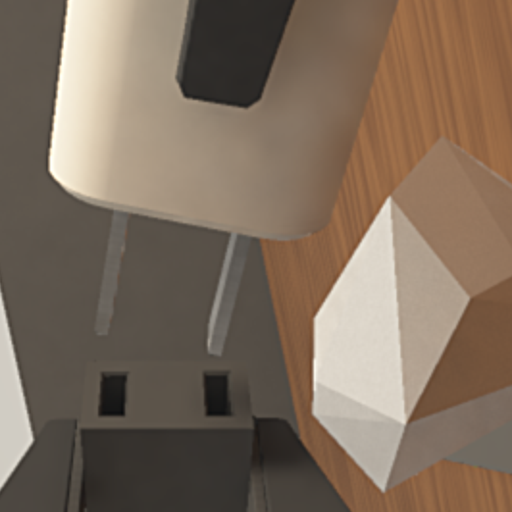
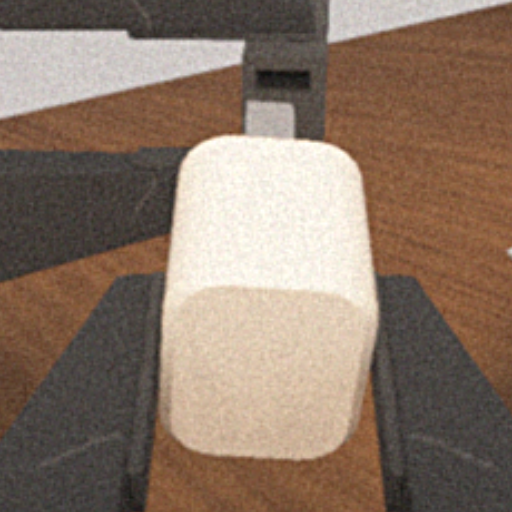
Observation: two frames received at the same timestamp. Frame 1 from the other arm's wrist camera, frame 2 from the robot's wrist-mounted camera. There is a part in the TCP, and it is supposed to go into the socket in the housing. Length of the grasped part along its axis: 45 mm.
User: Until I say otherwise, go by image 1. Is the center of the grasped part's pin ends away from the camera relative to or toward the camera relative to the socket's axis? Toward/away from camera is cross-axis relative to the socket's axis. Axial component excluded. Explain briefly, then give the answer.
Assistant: Image 1: tip at x=159, y=331, socket at x=166, y=393
Image 2: tip at x=265, y=144, socket at x=282, y=121
Let g be the gap along the axis, d the offset away from image 1's camera, and s the offset to the right in image 1
s ≈ -0.8 mm
In image 1 it looks 7.0 mm out along the axis: 0.75 g + 0.66 d = 7.0
In image 2 it looks -1.9 mm across the axis (right is positive): 0.99 d + 0.13 s = -1.9
Solving: g = 10.9 mm, d = -1.8 mm
Answer: Toward

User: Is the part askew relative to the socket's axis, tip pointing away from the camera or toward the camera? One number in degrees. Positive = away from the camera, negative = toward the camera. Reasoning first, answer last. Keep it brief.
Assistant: If it were straight, the part would be seen about 52° from end-on
It's seen about 57° from end-on
Its back end leans 57 - 52 = 5° away from the camera, so its tip points toward the camera
Answer: -5

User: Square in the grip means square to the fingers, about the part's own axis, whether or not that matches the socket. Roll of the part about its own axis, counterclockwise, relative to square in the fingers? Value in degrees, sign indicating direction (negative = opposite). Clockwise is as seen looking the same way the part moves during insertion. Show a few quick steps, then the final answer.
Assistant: Across its tip, its midline runs from x=97, y=319 to x=220, y=343
Square in the fingers, that would run from x=96, y=322 to x=220, y=340
So it's rolled about 5° clockwise
Answer: -5

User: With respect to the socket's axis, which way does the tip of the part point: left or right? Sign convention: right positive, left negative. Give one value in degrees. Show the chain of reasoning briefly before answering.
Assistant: Tip at x=159, y=331
20 mm back along its center line: x=193, y=169
If it were straight, that would be at x=157, y=172
The difference has a component of 36.2 px right
At about 9.95 px/mm, that's 36.2 / 9.95 = 3.6 mm
Its back end leans asin(3.6 / 20) = 10° that way, so its tip points left
Answer: -10

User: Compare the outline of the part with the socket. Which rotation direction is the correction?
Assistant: Counterclockwise

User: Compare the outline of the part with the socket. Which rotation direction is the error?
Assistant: Clockwise
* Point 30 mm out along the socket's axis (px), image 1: x=165, y=171
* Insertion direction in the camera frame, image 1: [0.01, 0.79, 0.61]
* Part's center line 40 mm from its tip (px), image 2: x=265, y=345
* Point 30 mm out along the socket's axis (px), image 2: x=269, y=210
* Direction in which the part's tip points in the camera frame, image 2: [0.00, -0.57, 0.82]
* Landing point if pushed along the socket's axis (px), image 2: x=270, y=116
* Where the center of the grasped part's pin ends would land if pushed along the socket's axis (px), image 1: x=159, y=403
